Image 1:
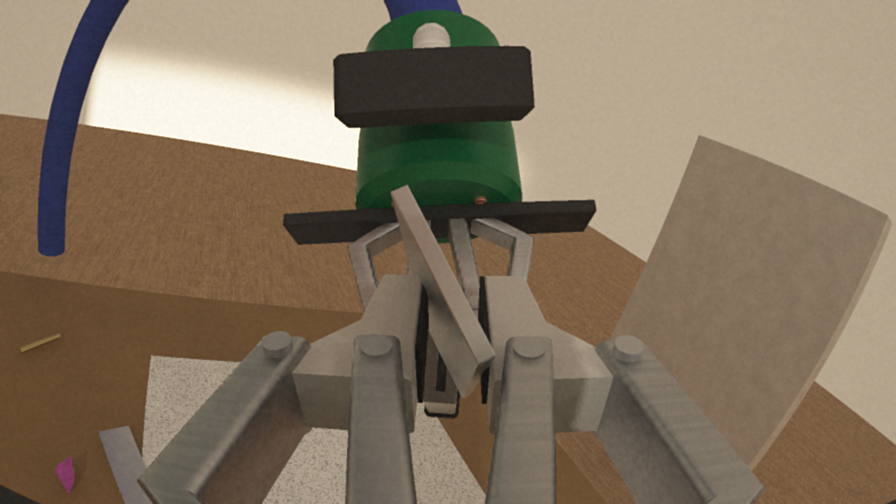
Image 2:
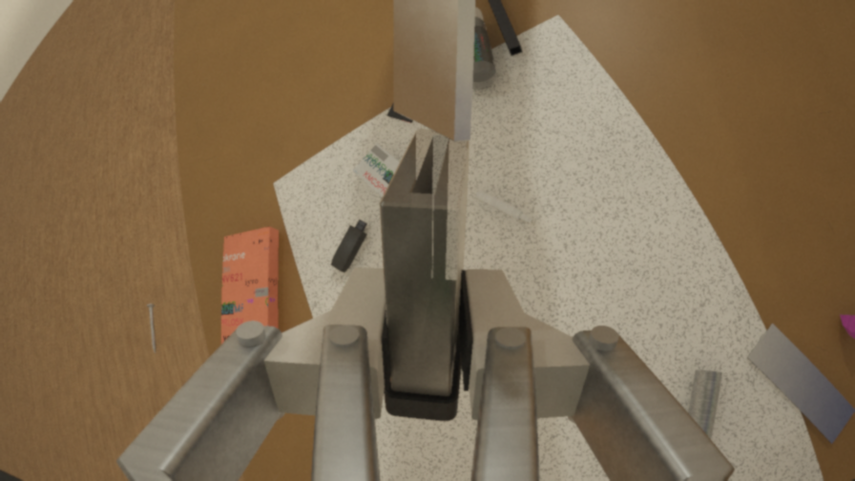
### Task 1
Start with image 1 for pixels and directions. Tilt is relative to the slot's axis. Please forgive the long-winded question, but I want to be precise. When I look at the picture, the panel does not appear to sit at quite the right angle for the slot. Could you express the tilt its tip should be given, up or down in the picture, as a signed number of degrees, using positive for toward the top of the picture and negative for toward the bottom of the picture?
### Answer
-4.3°

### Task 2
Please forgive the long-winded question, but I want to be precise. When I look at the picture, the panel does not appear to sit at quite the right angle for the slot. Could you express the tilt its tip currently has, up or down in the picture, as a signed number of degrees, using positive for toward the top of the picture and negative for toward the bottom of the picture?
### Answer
+4.3°

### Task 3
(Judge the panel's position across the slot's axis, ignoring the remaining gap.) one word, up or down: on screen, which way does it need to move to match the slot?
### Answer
up

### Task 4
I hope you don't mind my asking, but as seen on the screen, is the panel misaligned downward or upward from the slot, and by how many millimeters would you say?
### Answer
Downward, 4.2 mm

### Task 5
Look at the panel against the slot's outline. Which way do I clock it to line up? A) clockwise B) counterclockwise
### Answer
A

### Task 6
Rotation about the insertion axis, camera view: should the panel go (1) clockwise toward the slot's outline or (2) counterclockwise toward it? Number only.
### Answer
1

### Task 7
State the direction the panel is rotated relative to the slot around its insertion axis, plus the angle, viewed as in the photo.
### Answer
counterclockwise, 30.1°

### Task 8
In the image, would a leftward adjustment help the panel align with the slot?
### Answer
Yes

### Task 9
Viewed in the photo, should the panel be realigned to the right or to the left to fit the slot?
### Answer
Left

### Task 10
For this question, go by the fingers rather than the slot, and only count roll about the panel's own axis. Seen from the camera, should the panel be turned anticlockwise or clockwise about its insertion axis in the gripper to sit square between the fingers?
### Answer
Clockwise

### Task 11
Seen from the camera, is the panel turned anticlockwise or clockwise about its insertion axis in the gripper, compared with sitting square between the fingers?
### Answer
Anticlockwise

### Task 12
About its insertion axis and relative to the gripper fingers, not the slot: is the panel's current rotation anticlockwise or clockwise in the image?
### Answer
anticlockwise
